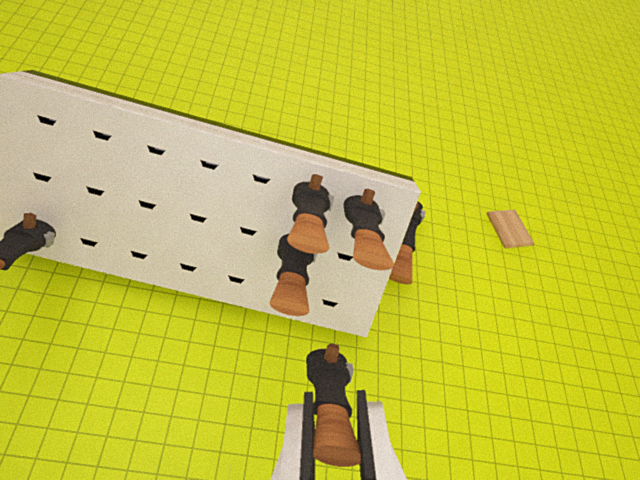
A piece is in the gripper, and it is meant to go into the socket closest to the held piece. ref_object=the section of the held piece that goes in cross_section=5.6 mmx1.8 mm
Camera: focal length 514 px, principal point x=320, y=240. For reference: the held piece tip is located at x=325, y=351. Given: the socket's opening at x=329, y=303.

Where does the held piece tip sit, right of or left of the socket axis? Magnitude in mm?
left, 1.6 mm
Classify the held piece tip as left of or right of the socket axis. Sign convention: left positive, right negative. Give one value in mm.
1.6
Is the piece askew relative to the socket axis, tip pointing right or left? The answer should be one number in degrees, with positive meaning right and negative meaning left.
-3
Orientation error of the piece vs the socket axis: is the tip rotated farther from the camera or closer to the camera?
farther
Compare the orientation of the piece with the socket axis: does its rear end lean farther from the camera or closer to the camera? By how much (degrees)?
closer, 8°
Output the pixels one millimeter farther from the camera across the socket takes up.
2.5
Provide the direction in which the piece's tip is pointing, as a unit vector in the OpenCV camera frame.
[-0.04, -0.24, 0.97]
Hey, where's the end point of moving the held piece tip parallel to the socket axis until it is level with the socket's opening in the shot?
x=325, y=303
